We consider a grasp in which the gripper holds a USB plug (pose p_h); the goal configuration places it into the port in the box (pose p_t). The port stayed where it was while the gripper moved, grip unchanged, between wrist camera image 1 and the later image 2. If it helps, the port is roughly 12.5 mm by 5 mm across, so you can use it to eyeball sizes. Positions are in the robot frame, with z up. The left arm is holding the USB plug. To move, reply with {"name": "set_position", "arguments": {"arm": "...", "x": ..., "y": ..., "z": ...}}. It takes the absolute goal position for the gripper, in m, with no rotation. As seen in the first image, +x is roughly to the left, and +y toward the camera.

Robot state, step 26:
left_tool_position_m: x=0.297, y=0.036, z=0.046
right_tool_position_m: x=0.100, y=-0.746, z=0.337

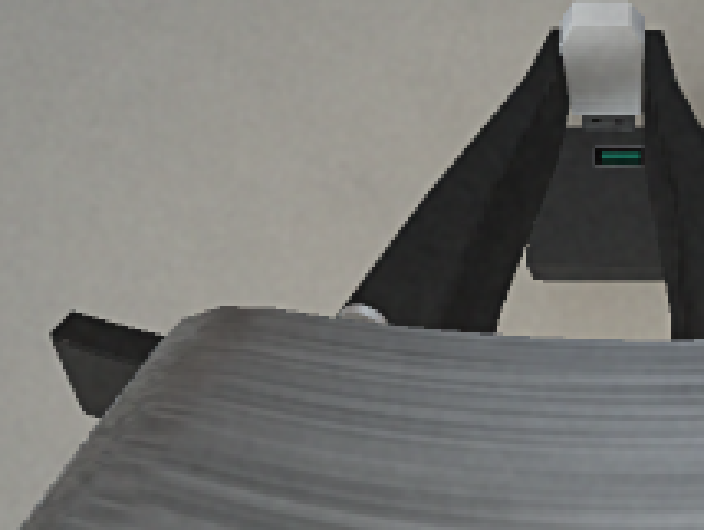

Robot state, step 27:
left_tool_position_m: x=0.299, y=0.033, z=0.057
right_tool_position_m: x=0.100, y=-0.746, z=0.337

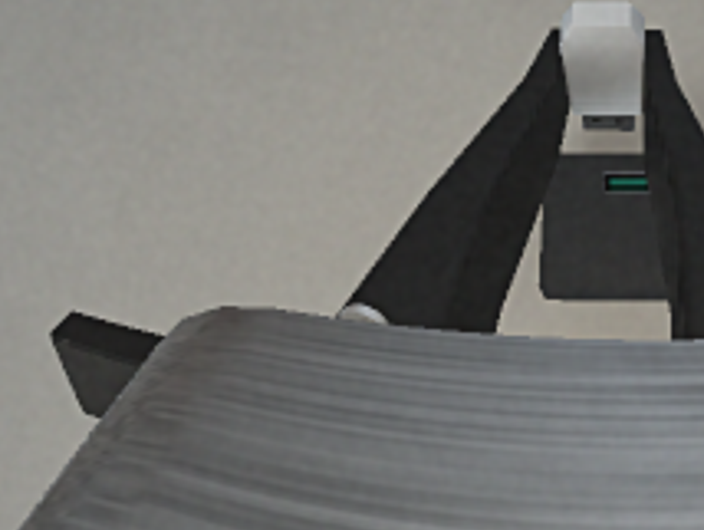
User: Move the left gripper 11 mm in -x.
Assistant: {"name": "set_position", "arguments": {"arm": "left", "x": 0.288, "y": 0.033, "z": 0.057}}
